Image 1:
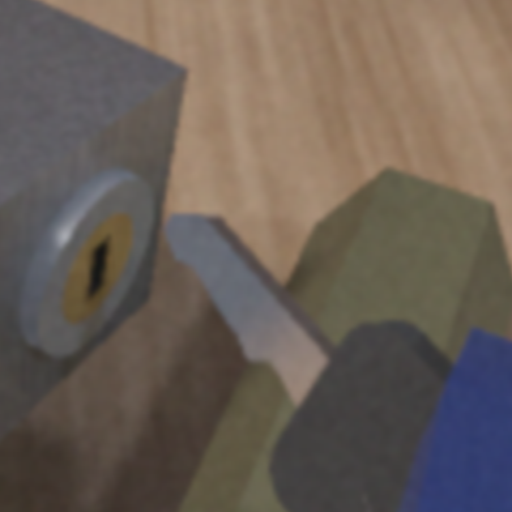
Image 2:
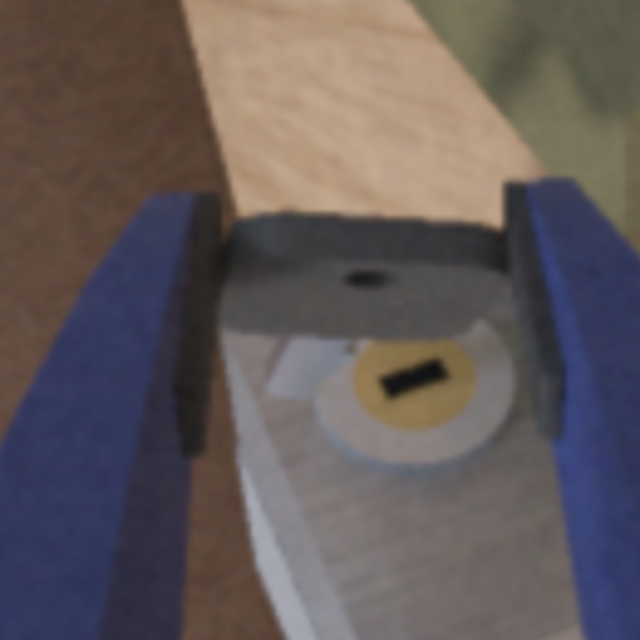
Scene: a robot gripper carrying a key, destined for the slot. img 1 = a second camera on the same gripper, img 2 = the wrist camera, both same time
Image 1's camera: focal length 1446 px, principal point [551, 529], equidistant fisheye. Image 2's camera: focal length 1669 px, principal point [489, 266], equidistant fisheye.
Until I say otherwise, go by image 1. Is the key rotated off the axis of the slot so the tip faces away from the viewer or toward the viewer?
Away
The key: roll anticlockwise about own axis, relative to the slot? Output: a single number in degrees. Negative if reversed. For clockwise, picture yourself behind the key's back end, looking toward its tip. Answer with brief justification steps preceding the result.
Across its tip, its midline runs from [172, 228] to [181, 212]
Matched to the slot, that would run from [175, 228] to [179, 212]
So it's rolled about 19° clockwise
=> -19
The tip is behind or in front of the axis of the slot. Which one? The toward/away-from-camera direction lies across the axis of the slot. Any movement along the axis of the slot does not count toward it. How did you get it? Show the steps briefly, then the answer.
Image 1: tip at [177, 220], slot at [97, 268]
Image 2: tip at [294, 386], slot at [414, 378]
Let g be the gap along the axis, d the offset away from image 1's camera, and s the offset downward in image 1
s ≈ -7.4 mm
In image 1 it looks 4.3 mm out along the axis: 0.92 g + 0.4 d + 0.01 s = 4.3
In image 2 it looks -0.7 mm out along the axis: 0.57 g + 0.77 d - 0.3 s = -0.7
Solving: g = 9.4 mm, d = -10.8 mm
=> In front
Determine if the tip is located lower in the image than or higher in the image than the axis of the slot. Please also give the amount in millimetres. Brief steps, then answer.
Tip at [177, 220], slot at [97, 268]
Gap along the axis ≈ 9.3 mm
Pushed straight in, it lands at [93, 178]
Its miss has a component of 77.9 px toward the top of the picture
Scale that way ≈ 10.6 px/mm
Offset = 77.9 / 10.6 = 7.3 mm
=> 7.3 mm higher
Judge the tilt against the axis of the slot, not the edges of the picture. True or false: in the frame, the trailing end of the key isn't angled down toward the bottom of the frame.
False
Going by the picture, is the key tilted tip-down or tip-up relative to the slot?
tip-up
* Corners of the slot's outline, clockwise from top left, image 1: [92, 249], [110, 234], [103, 286], [86, 301]
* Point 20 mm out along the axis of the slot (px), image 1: [268, 358]
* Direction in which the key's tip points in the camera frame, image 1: [-0.65, -0.71, 0.27]
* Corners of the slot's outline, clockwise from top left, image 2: [376, 377], [440, 356], [452, 379], [387, 401]
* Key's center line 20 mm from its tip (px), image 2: [330, 326]
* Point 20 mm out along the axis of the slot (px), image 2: [413, 247]
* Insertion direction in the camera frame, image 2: [-0.03, 0.62, 0.78]
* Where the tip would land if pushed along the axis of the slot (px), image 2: [301, 442]
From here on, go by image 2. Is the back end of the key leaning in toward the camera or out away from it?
toward
